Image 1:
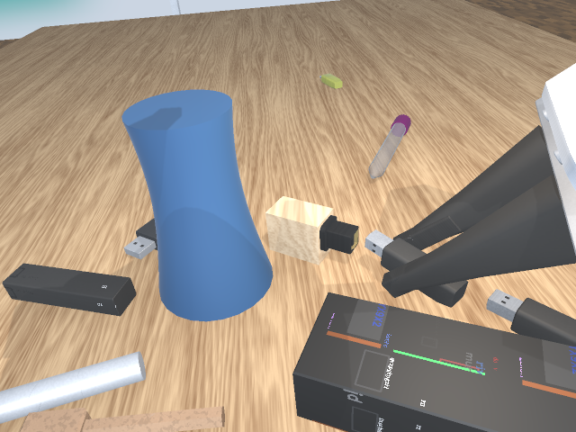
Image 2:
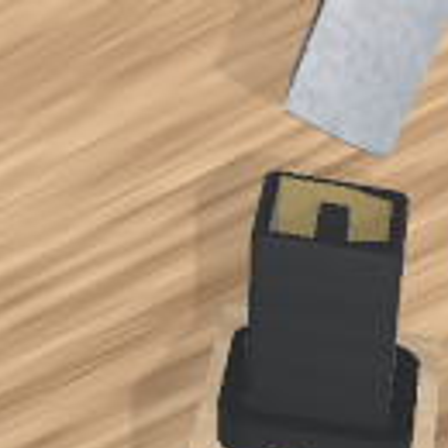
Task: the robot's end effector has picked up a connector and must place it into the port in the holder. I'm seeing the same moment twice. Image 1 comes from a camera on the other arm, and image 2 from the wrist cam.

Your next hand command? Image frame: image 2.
Swing the connector's tail end 19.1° left and 3.2° towards the camera, pivoting on its tip. Shift the connector 4 mm away from the camera. Then slide it straight in.
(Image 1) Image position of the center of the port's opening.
(354, 240)
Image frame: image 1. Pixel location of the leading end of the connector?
(369, 238)
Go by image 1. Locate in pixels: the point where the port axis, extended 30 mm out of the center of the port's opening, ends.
(414, 257)
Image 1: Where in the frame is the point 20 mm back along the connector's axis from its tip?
(403, 259)
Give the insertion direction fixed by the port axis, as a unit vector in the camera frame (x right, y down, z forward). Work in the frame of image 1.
[-0.86, -0.24, 0.44]
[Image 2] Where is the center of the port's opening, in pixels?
(332, 212)
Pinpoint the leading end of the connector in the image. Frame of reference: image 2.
(338, 119)
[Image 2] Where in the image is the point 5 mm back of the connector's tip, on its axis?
(368, 46)
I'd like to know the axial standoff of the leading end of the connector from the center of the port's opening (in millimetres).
8
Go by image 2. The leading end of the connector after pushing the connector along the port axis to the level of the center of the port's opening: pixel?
(330, 234)
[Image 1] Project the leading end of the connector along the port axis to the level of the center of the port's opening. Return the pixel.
(354, 234)
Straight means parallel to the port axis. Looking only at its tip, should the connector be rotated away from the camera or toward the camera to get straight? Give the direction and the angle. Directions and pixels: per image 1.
Toward the camera, 12.3°
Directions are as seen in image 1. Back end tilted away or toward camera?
toward
